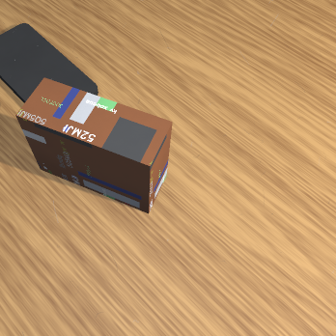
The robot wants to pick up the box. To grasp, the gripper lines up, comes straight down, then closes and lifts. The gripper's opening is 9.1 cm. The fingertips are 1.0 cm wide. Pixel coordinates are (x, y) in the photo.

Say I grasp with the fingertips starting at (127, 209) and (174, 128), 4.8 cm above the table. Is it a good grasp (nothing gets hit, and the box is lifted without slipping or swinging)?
Yes.
